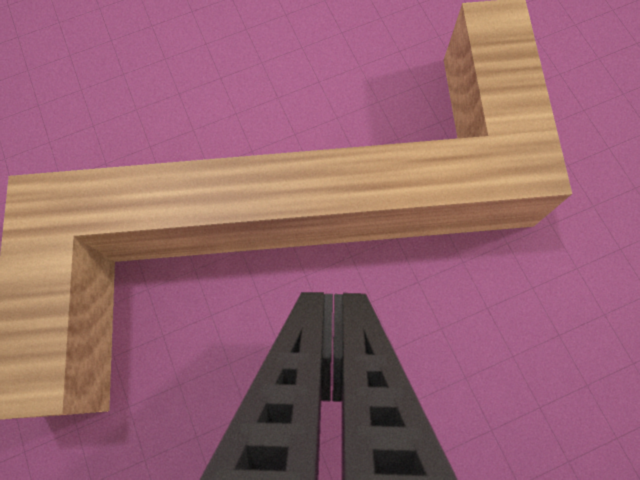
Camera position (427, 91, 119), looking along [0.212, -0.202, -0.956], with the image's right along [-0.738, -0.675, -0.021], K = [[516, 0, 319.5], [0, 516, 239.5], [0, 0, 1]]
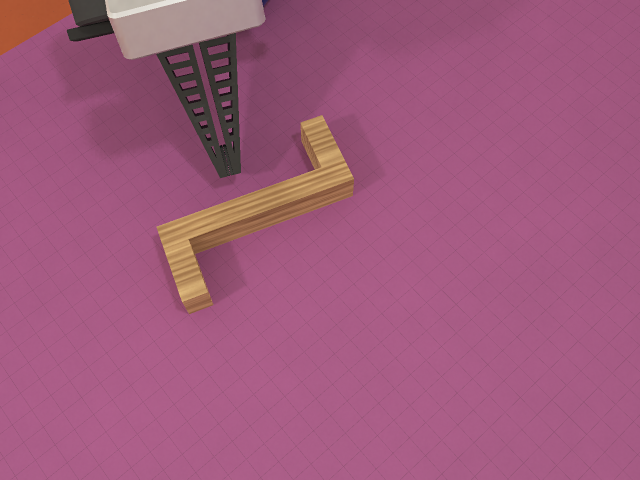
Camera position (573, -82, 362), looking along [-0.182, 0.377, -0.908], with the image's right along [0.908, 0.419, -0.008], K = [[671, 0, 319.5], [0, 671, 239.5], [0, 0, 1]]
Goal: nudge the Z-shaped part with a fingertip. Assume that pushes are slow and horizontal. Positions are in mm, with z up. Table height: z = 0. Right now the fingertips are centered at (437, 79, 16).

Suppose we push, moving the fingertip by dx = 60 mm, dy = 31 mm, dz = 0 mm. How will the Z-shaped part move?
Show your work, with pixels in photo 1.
The push goes from (333, 315) to (24, 234).
In photo 1, it goes mostly left.
The center of mass is at (289, 203). Projected to the push's height, it's at (287, 194).
The push's line passes below the center of mass.
Pushing left, below the center of mass, turns it clockwise.
Answer: It slides, and turns clockwise by about 15° (seen from above).
